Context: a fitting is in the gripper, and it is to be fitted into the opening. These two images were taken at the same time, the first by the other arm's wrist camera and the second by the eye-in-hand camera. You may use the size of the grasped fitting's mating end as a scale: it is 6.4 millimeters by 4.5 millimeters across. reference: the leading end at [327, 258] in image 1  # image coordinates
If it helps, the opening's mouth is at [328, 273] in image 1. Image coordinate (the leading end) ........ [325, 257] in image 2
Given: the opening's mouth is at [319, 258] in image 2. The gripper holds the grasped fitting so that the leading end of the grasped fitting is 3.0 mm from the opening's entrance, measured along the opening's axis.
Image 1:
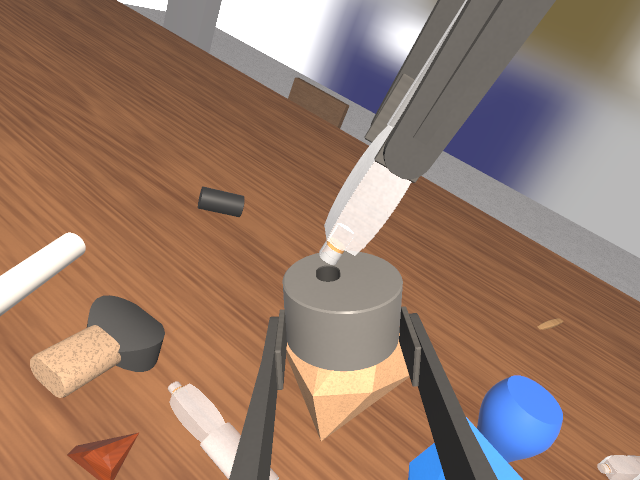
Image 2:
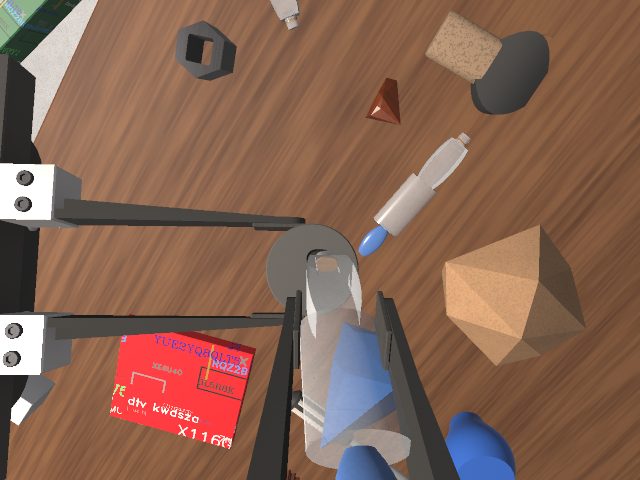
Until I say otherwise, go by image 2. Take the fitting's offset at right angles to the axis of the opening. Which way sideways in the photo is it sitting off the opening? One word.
right
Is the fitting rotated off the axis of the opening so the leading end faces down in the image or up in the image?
Up
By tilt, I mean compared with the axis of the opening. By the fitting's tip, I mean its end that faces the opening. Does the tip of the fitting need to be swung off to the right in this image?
Yes.
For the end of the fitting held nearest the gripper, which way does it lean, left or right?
right
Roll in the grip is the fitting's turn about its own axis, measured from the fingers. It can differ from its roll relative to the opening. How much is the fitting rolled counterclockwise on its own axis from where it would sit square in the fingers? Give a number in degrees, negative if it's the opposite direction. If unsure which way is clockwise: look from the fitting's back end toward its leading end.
-1
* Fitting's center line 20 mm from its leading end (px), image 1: [372, 188]
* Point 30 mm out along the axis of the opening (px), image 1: [326, 150]
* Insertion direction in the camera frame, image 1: [0.02, 0.89, 0.45]
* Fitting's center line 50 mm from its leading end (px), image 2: [346, 375]
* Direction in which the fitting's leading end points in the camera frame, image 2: [-0.06, -0.44, 0.90]
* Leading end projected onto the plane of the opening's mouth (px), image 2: [325, 258]
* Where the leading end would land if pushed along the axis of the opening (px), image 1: [327, 269]
